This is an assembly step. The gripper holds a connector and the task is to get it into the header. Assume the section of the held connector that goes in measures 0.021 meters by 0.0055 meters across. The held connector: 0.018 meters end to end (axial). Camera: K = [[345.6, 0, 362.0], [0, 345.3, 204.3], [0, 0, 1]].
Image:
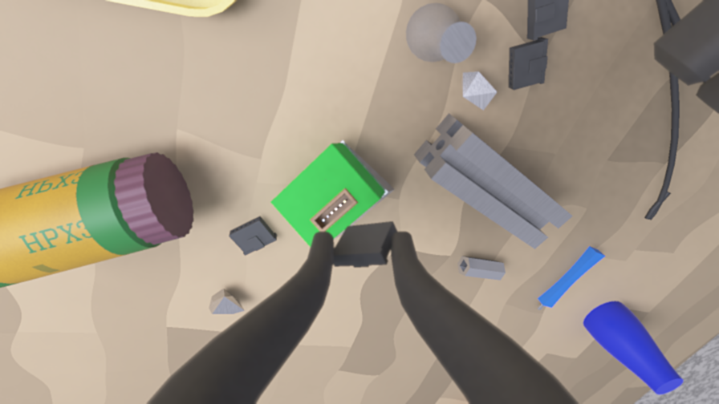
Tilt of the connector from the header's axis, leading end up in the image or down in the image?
up
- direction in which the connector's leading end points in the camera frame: [0.35, -0.61, 0.72]
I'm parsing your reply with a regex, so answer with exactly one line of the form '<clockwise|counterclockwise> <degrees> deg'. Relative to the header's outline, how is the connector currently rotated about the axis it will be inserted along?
clockwise 24.7 deg
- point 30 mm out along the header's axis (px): (314, 226)
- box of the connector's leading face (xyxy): [347, 220, 398, 235]
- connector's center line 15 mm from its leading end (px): (358, 255)
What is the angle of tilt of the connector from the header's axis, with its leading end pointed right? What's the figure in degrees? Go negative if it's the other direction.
+11.2
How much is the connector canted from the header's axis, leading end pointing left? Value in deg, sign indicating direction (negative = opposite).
-11.2
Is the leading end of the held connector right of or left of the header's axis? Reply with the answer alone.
right
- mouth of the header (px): (333, 211)
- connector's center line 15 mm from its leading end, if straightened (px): (365, 239)
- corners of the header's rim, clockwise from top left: (314, 220), (344, 193), (352, 202), (322, 229)
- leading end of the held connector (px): (372, 228)
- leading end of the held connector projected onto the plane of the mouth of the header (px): (382, 211)
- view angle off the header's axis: 19.5°
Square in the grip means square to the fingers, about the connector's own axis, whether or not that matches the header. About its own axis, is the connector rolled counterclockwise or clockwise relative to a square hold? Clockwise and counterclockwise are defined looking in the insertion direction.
counterclockwise
